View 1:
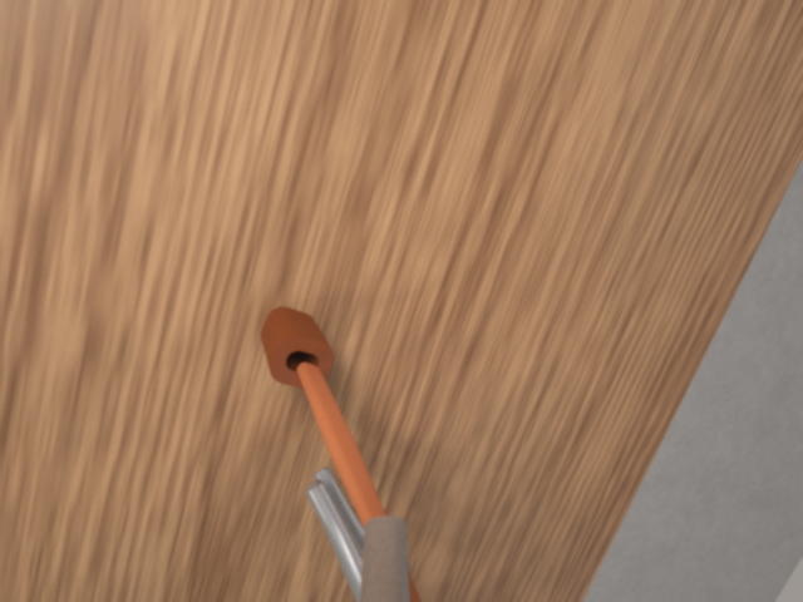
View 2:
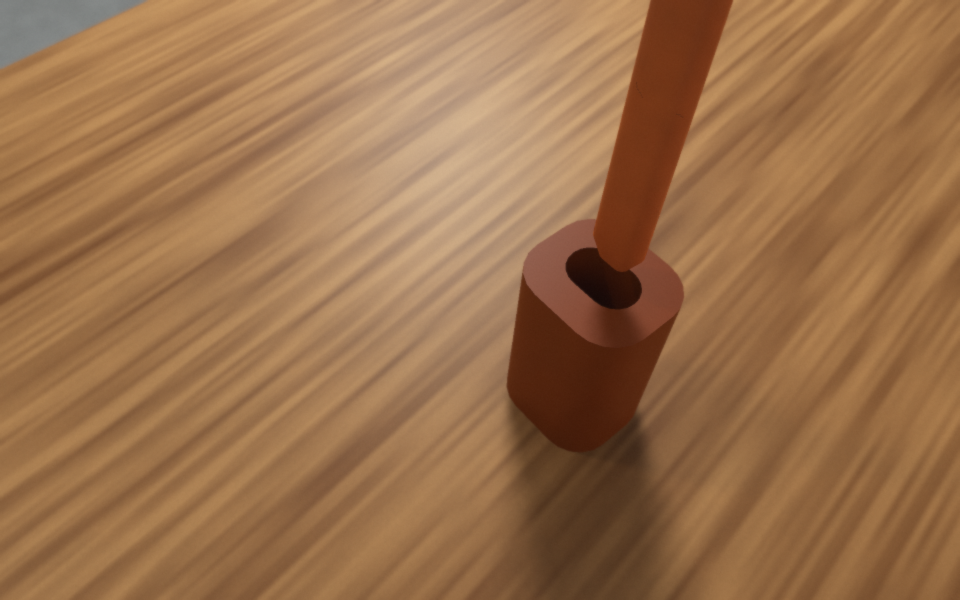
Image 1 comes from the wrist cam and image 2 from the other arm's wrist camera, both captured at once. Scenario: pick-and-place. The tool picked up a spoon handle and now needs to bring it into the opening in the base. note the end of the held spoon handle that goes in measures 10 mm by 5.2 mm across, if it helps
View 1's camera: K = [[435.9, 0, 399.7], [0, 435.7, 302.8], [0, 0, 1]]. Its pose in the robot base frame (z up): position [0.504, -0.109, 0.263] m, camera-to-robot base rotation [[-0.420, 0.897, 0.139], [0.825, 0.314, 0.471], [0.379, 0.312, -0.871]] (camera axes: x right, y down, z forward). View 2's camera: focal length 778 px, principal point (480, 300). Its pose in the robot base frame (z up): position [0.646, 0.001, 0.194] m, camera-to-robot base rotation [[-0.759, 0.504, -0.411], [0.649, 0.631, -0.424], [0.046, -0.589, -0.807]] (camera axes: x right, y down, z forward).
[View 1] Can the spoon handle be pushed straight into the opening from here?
Yes. It's lined up and straight, so push it straight in.
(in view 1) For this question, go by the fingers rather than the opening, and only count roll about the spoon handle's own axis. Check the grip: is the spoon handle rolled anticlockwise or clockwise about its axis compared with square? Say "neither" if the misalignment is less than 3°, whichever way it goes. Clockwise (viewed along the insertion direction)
clockwise
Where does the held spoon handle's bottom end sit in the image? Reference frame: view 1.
(306, 366)
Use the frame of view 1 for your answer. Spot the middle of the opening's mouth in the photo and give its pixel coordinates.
(302, 362)
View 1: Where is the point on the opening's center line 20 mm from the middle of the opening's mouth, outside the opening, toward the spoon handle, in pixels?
(311, 384)
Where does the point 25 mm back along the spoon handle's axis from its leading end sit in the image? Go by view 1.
(319, 395)
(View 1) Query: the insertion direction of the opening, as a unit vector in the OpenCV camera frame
[-0.38, -0.31, 0.87]
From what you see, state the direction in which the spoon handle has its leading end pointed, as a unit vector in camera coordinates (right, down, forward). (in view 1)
[-0.38, -0.31, 0.87]
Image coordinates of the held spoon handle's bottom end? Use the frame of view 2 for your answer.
(614, 259)
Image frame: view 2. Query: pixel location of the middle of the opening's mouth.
(603, 277)
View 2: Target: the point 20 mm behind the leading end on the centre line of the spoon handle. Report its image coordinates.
(639, 174)
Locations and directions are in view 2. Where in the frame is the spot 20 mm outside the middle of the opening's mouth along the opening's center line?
(625, 197)
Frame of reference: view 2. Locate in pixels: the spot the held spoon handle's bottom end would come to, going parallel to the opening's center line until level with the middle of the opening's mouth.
(609, 277)
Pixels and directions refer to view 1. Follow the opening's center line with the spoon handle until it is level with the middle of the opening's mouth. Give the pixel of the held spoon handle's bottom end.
(304, 361)
